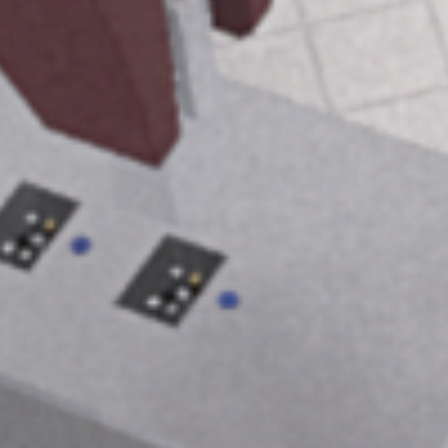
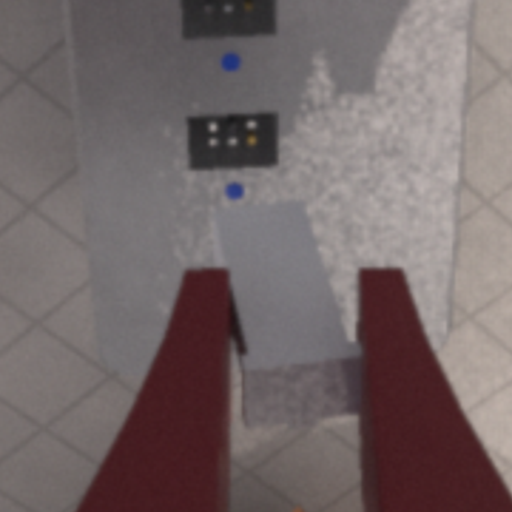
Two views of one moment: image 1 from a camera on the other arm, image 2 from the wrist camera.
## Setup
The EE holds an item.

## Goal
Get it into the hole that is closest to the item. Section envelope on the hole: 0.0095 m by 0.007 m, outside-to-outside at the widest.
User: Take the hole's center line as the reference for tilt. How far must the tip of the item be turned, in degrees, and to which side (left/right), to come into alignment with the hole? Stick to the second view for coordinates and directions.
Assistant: 6 degrees, right
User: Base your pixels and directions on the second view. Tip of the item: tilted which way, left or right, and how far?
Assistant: 6° to the left
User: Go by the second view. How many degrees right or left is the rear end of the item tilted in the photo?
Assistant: 6° right.
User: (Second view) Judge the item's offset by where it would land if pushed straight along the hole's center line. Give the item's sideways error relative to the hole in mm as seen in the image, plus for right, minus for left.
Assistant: +2 mm
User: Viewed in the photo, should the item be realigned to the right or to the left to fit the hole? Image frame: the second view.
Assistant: Left
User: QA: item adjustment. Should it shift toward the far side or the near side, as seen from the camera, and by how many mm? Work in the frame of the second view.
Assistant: Near side, 2 mm
